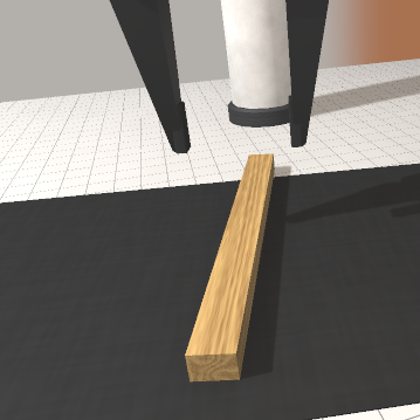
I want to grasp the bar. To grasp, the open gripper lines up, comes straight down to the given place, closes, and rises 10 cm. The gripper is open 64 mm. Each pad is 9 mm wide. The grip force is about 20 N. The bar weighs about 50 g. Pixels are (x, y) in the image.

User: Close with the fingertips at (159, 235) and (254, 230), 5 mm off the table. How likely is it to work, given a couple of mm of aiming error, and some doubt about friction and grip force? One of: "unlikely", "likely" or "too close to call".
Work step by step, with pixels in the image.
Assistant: Way in: a finger hits the bar at (254, 214).
Answer: unlikely
